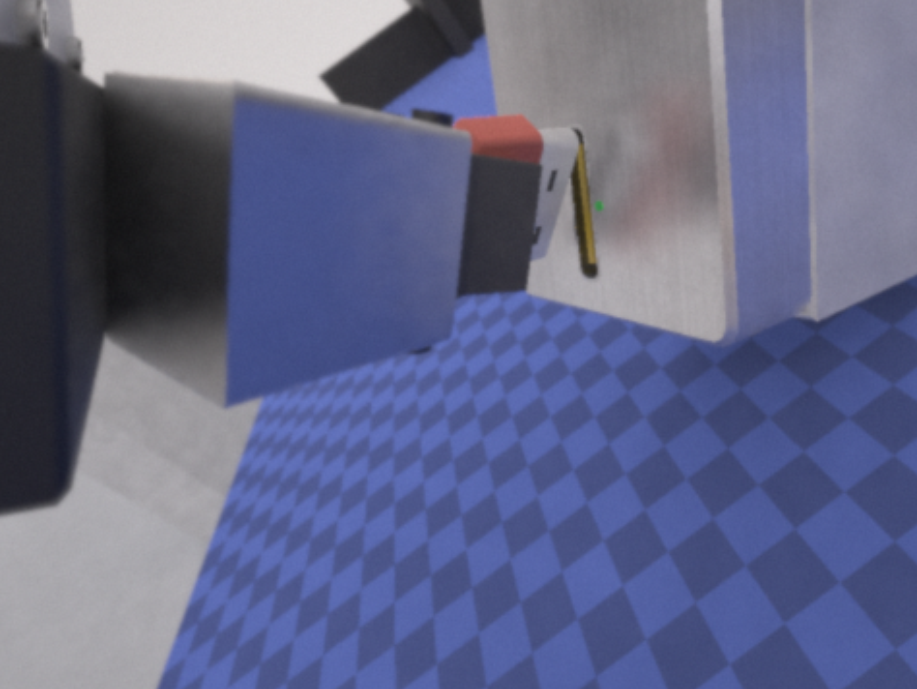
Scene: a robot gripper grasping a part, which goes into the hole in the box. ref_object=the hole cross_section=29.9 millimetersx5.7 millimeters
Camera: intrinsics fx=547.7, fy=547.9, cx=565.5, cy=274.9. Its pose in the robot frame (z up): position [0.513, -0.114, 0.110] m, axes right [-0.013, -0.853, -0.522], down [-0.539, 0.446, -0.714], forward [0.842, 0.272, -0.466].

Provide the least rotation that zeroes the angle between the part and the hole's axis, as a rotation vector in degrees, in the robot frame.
[0, 0, 0]

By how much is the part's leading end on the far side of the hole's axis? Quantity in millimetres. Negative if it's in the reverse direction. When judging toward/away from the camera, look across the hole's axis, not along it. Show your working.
Leading end at [554, 197], hole at [582, 205]
Gap along the axis ≈ 4.8 mm
Pushed straight in, it lands at [574, 194]
Its miss has a component of 5.7 px to the far side
Scale that way ≈ 2.94 px/mm
Offset = 5.7 / 2.94 = 1.9 mm
Answer: 1.9

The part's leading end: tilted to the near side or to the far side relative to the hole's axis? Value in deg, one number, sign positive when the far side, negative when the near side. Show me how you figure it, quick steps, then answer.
If it were straight, the part would be seen about 56° from end-on
It's seen about 56° from end-on
Its back end leans 56 - 56 = 0°
Answer: 0

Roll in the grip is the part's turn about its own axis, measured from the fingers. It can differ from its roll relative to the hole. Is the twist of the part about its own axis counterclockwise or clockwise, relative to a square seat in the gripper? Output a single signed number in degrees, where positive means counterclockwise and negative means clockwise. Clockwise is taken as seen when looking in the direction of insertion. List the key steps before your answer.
Across its leading end, its midline runs from [538, 253] to [573, 130]
Square in the fingers, that would run from [558, 269] to [550, 119]
So it's rolled about 30° clockwise
Answer: -30

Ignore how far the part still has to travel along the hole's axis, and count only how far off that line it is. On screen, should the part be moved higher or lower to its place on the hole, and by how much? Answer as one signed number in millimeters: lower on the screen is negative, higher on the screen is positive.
-2.5 mm

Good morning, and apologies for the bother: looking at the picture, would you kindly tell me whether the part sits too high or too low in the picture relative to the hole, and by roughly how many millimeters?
Too high, by 2.5 mm

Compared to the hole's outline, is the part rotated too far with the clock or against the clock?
with

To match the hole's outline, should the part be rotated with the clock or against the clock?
against

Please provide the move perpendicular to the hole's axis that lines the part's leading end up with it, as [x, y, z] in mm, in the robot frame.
[-2.4, -0.6, -2.0]
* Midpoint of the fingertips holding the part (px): [479, 213]
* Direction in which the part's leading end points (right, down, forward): [0.81, -0.22, 0.55]
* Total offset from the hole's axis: 3.2 mm
